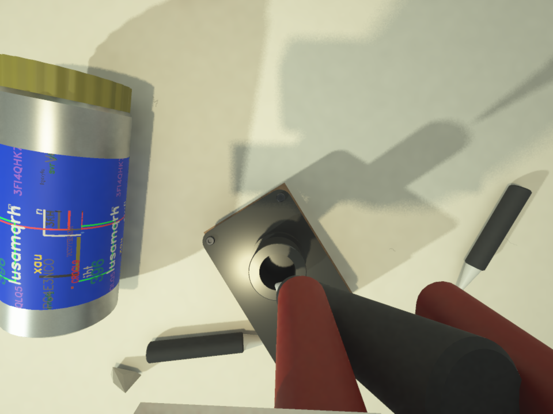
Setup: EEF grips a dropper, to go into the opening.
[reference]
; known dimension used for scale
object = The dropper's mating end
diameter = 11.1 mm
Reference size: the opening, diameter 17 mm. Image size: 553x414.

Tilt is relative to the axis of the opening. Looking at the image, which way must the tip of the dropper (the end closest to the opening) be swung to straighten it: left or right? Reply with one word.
right
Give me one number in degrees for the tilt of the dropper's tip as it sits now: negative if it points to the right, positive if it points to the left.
+15°
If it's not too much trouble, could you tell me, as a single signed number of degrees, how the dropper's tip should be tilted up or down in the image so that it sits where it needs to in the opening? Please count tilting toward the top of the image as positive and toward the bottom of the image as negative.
+8°
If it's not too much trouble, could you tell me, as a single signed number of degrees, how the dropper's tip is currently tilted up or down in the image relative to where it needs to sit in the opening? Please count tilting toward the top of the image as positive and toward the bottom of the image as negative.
-8°
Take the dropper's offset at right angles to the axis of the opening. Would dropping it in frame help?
No
